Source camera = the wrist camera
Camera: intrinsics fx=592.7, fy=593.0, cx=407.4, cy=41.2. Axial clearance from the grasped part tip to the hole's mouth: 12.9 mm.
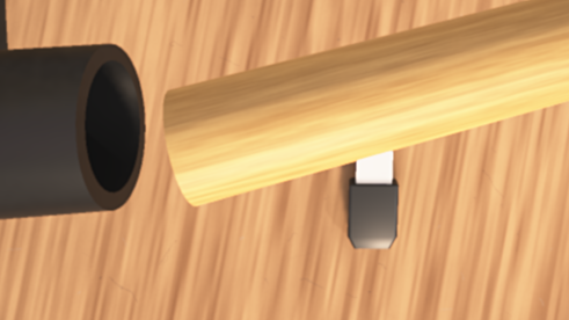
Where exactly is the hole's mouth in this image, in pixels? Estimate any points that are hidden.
(115, 125)
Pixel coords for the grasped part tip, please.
(183, 147)
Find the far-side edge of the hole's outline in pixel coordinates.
(140, 125)
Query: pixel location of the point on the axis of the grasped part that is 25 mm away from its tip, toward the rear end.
(342, 104)
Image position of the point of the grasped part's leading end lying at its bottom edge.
(197, 205)
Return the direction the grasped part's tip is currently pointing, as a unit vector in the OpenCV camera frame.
[-0.96, 0.24, -0.15]
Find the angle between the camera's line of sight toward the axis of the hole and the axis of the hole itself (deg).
68
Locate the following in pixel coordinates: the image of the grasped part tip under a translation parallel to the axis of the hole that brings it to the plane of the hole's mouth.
(96, 153)
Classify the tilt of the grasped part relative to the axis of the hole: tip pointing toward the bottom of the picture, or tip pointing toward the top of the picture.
Down
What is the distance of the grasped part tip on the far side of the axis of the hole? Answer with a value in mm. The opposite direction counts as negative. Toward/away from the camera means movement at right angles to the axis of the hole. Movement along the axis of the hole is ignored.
-6.9
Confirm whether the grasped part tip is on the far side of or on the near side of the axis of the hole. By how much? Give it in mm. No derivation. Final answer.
6.9 mm to the near side
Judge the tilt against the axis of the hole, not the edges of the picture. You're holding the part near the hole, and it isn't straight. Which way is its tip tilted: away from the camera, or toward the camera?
toward
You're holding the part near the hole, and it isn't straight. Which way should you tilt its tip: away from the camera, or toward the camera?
away
